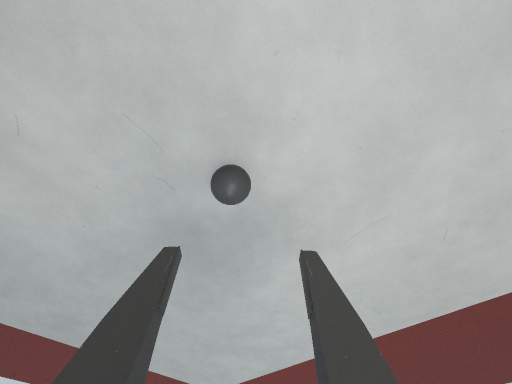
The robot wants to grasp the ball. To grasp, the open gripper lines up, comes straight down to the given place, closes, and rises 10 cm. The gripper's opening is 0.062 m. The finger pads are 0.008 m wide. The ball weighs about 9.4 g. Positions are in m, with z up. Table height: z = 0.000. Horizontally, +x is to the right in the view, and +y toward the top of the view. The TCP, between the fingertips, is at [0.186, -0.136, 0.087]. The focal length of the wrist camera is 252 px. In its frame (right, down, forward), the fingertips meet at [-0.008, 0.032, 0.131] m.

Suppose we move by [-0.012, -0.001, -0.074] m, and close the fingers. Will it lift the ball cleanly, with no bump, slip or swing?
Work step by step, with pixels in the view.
Open fingertips: [189, 175] and [271, 178]
Their height above the table: 0.013 m
Way in: clear.
The fingers overlap it by 0.018 m from their tips.
Width at the pads: 0.030 m
Once gripped, the pads press on it head-on.
Weight: about 9.4 g
Center of mass: [230, 184], 0.006 m horizontally from the middle of where it's gripped
The pads can hold that.
Answer: Yes.

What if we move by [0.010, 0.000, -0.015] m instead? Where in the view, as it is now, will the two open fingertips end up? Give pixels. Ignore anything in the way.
[205, 230] and [314, 233]
